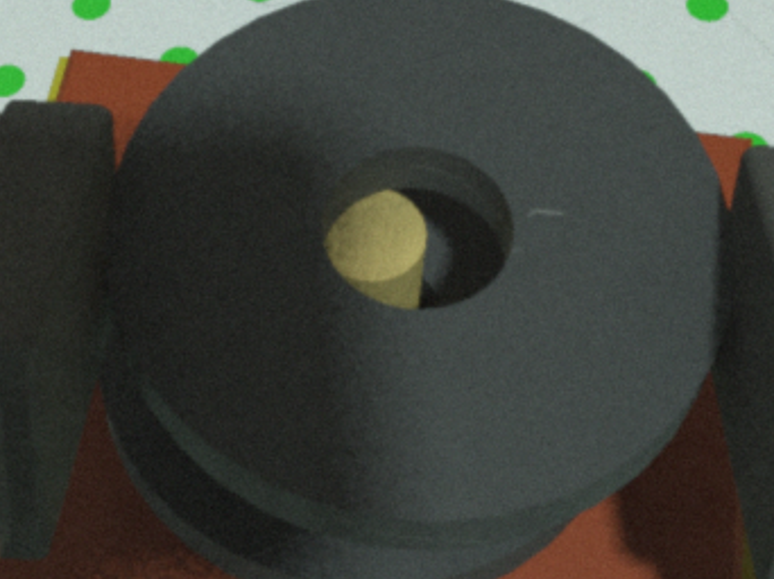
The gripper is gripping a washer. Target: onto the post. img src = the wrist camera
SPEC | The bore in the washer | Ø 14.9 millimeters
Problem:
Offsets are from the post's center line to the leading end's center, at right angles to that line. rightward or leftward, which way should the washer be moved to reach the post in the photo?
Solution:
leftward

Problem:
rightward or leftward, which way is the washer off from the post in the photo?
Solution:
rightward

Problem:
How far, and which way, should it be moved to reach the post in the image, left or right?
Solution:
3.6 mm left

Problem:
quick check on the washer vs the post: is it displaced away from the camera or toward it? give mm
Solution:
toward the camera, 2.7 mm
